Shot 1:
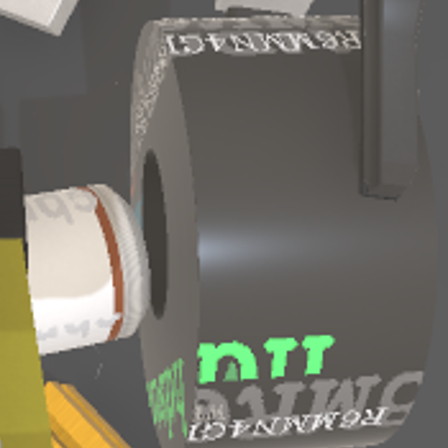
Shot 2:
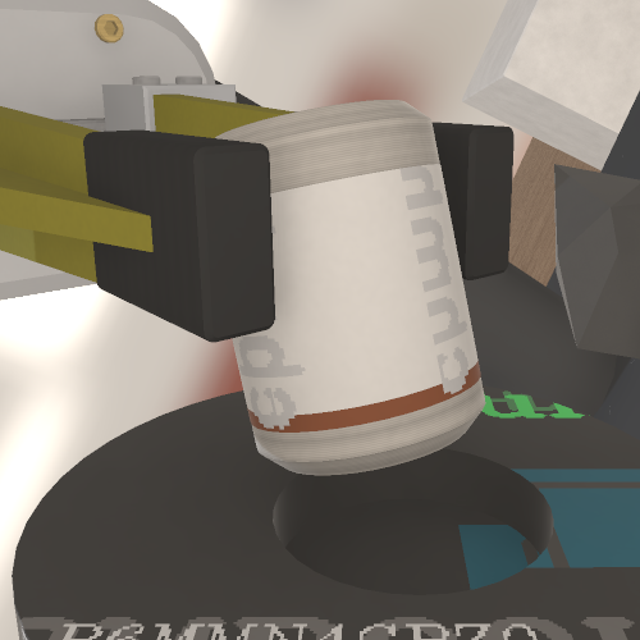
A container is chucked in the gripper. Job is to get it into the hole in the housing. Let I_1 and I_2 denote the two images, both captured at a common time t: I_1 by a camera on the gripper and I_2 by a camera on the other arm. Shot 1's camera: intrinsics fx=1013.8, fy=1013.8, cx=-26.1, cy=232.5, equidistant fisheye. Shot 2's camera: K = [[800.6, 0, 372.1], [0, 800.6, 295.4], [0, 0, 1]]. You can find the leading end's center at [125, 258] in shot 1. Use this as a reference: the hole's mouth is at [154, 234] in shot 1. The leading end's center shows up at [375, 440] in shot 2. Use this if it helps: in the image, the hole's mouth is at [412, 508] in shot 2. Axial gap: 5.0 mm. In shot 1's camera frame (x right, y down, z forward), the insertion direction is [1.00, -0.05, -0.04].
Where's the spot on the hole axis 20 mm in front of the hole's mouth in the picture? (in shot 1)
[21, 241]

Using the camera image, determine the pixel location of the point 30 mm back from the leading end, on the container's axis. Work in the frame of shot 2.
[311, 134]

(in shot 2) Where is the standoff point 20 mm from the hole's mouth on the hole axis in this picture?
[414, 304]

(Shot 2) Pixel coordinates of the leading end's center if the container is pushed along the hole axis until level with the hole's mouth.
[375, 486]

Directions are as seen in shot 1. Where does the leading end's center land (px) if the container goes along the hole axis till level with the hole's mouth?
[159, 256]

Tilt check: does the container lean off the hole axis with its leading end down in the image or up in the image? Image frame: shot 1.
up

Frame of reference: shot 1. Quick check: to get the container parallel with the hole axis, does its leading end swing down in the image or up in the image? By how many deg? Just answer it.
down, 7.1°

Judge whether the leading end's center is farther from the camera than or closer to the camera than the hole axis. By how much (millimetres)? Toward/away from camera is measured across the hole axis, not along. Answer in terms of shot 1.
closer, 4 mm

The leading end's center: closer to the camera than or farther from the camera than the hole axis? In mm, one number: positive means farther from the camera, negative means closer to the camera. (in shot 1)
-4

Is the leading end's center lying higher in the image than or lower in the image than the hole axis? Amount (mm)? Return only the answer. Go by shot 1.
lower, 3 mm

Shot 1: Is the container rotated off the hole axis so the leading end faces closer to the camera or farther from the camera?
farther

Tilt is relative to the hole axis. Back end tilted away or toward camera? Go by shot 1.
toward

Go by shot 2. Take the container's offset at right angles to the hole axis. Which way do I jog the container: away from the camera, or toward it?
toward

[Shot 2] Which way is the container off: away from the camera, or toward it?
away
